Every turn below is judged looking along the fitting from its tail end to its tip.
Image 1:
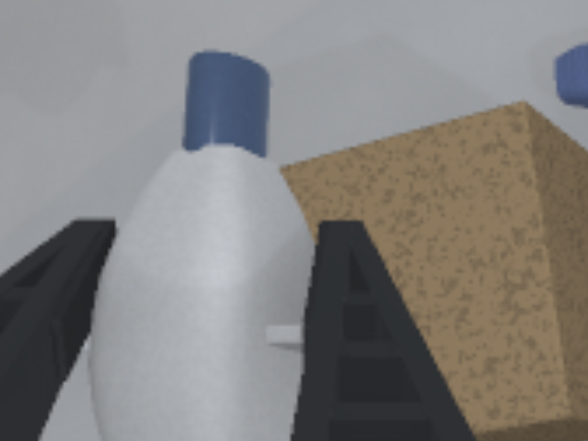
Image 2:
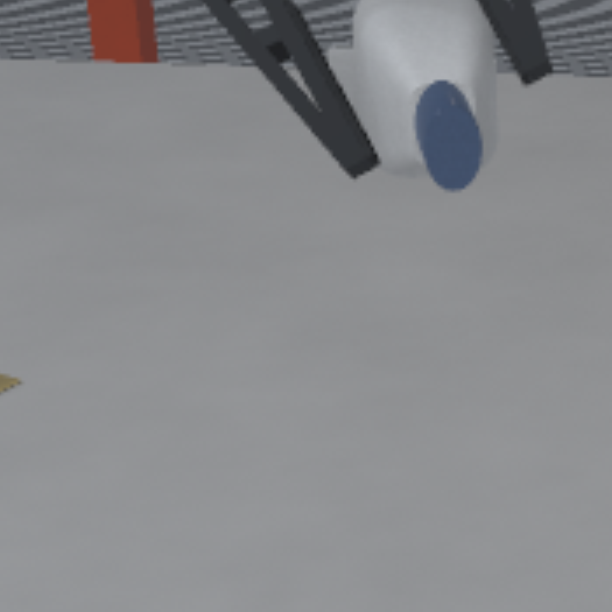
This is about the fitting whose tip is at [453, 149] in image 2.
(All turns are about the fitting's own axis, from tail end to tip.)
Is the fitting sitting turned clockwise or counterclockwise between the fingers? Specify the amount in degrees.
Counterclockwise, 26 degrees

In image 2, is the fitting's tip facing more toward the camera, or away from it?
Toward
